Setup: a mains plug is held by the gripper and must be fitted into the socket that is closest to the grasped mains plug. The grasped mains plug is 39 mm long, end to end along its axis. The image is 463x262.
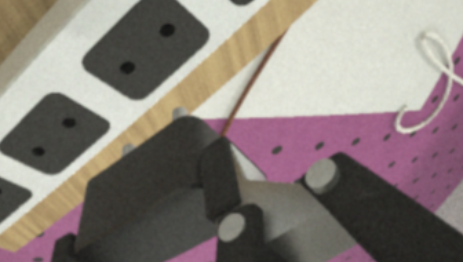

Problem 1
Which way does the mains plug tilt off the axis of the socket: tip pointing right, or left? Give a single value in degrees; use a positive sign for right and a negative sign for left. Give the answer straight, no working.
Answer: +11

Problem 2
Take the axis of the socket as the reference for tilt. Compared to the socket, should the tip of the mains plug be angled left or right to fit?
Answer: Left.

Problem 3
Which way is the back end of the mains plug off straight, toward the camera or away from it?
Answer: Toward the camera, by 12°.

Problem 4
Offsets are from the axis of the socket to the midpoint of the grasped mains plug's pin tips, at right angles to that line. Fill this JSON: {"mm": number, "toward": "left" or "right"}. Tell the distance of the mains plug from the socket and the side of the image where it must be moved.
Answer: {"mm": 7, "toward": "right"}

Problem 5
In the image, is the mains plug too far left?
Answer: Yes

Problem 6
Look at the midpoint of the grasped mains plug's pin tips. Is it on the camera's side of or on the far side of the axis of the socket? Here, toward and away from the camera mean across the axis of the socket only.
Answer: Far side

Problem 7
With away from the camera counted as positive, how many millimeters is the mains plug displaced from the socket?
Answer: 3 mm
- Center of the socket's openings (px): (147, 49)
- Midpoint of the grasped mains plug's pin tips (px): (154, 130)
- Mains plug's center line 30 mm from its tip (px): (152, 211)
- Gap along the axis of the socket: 33 mm
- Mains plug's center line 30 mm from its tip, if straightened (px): (184, 219)
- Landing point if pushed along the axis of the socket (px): (130, 63)
